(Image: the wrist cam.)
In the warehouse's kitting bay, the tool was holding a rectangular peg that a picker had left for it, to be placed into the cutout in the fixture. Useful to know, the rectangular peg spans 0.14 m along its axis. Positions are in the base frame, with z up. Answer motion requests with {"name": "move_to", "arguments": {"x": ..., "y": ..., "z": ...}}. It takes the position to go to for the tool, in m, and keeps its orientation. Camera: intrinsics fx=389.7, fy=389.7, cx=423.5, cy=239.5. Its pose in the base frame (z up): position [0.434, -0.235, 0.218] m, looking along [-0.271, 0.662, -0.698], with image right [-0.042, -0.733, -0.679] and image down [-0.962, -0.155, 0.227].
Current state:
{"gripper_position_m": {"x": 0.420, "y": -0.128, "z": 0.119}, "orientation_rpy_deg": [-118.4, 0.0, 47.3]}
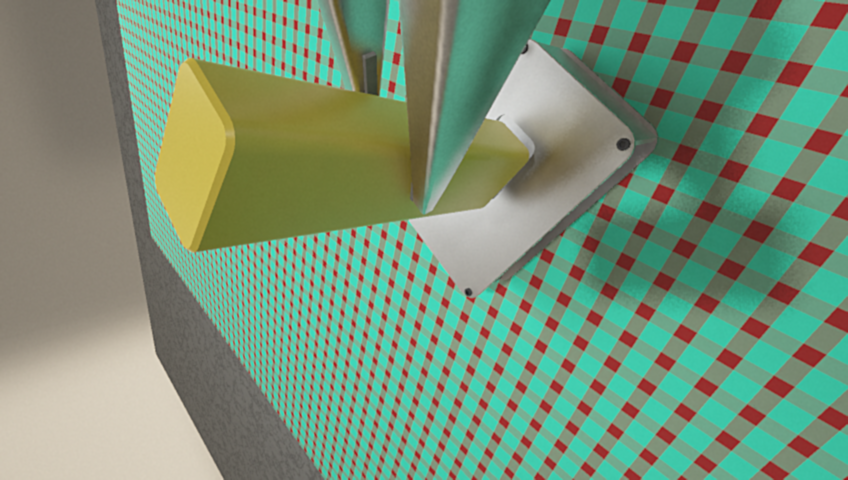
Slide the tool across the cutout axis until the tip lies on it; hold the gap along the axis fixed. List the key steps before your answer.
Now at {"x": 0.420, "y": -0.128, "z": 0.119}
Move by {"x": 0.003, "y": 0.003, "z": 0.000}
x: 0.420 + 0.003 = 0.423
y: -0.128 + 0.003 = -0.125
z: 0.119 + 0.000 = 0.119
Answer: {"name": "move_to", "arguments": {"x": 0.423, "y": -0.125, "z": 0.119}}
